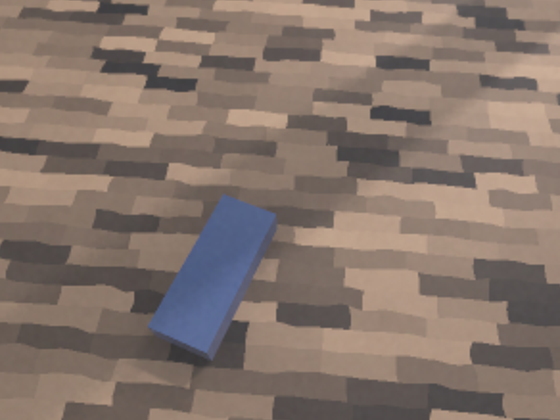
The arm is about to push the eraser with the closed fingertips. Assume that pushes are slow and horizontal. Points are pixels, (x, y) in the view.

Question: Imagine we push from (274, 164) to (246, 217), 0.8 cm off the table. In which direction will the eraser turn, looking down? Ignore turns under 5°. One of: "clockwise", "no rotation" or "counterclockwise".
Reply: no rotation
